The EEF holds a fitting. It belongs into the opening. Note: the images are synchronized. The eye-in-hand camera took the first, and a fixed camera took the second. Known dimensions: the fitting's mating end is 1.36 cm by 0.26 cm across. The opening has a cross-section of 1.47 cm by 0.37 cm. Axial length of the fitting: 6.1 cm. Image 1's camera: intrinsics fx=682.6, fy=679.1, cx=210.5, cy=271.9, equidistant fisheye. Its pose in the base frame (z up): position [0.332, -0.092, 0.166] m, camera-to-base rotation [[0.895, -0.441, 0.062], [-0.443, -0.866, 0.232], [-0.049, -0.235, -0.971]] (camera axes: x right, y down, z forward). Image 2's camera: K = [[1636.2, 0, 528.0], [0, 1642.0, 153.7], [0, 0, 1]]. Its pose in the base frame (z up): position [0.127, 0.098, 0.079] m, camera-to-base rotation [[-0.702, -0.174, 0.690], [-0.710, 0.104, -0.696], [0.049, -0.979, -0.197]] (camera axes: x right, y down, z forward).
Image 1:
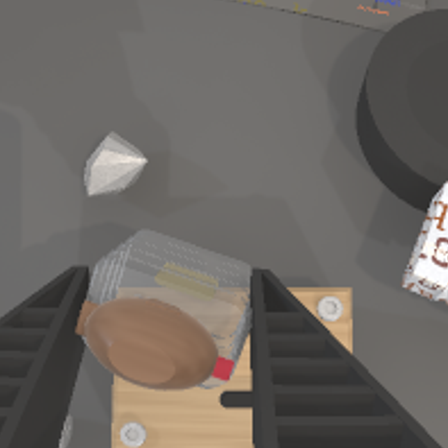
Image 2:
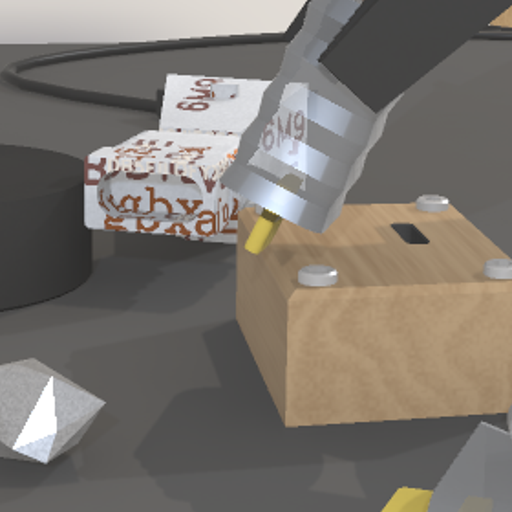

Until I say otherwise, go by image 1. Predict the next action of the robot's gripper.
Tilt the fitting's upper end 3 degrees to the right and 26 degrees toward the top of the picture, pivoting on its tip. Roll it 20 degrees anticlockwise, as seen from its upper end. Shift the fitting 1.4 cm to the right and 2.9 cm toward the bottom of the picture. Then slide it straight in.

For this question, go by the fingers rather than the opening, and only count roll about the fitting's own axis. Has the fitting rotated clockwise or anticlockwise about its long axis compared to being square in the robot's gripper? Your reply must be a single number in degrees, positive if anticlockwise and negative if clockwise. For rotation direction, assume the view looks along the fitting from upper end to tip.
-18

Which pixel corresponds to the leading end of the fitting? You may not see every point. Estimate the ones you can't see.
[190, 275]

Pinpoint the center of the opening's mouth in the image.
[252, 399]

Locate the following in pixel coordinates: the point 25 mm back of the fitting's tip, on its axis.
[175, 302]

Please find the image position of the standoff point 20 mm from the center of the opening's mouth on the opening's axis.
[253, 394]

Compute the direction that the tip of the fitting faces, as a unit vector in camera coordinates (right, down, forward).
[0.09, -0.21, 0.97]

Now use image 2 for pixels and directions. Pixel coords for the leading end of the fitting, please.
[257, 245]

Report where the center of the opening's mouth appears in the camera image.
[409, 233]

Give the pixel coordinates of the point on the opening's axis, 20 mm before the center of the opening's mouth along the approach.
[413, 120]

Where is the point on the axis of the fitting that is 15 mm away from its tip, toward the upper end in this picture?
[299, 163]

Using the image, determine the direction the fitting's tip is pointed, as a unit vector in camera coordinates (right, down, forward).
[-0.47, 0.88, 0.09]

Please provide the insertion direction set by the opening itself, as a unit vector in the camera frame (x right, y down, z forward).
[-0.05, 0.98, 0.20]

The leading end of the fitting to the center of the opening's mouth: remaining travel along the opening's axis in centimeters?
0.3 cm

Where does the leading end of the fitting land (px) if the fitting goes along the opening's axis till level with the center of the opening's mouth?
[257, 260]

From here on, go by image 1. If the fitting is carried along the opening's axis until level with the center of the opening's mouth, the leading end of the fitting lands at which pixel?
[191, 278]
